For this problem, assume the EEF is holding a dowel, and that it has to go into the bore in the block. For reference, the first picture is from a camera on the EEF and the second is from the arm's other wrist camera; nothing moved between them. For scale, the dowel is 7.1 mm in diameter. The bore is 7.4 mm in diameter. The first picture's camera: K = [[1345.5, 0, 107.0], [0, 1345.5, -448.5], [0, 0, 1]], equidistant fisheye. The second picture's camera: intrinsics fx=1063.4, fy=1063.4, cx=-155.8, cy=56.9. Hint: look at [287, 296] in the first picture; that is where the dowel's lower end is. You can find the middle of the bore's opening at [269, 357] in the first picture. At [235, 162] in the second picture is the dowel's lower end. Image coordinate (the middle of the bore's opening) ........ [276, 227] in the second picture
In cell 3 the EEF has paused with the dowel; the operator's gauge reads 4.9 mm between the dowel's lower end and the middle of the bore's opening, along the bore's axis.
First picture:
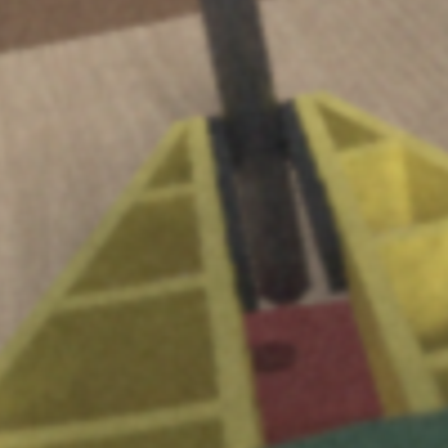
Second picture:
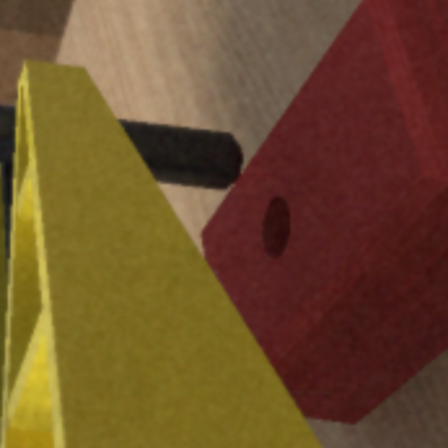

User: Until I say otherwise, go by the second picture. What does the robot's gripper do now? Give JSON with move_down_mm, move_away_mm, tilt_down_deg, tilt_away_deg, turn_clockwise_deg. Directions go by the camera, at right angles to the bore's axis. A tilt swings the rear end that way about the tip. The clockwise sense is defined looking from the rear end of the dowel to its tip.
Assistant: {"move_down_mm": 7.0, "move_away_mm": -2.0, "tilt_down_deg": -1, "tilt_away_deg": -1, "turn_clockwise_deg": 0}
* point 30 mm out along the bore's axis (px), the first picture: [236, 159]
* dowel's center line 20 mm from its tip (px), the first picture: [261, 168]
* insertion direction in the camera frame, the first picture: [0.17, 0.98, 0.00]
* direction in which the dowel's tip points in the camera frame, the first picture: [0.20, 0.98, 0.00]
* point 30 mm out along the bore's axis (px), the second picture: [28, 192]
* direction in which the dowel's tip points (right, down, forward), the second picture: [0.99, 0.12, 0.01]
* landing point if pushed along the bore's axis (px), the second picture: [275, 168]
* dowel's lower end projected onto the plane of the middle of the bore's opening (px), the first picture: [291, 326]
